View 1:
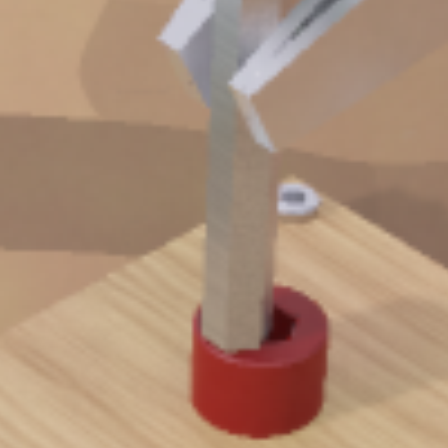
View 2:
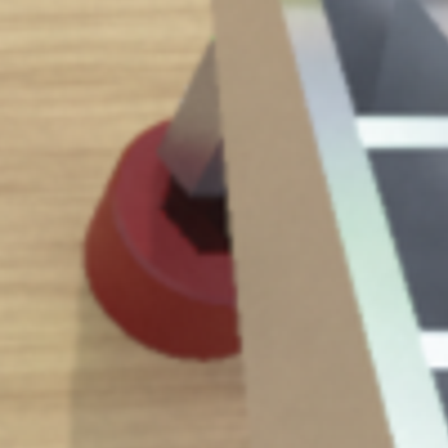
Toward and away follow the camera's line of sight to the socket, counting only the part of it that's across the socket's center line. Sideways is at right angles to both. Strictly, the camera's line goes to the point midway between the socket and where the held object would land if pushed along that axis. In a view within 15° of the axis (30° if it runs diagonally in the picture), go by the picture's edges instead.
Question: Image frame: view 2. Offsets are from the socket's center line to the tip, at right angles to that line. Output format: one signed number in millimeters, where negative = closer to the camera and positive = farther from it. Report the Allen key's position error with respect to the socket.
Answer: 3.1
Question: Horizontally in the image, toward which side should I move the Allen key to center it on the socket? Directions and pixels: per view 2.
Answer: The right.
